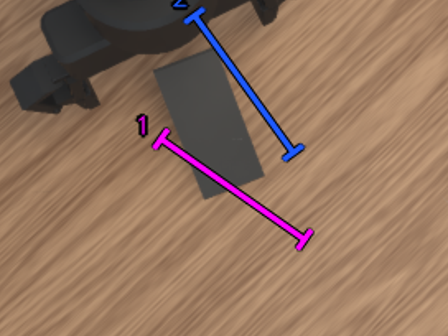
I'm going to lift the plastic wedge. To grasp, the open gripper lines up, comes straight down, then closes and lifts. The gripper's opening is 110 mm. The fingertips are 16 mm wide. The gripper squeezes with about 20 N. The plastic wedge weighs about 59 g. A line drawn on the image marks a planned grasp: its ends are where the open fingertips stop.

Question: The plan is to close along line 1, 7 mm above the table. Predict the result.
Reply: It slips out as the fingers close.
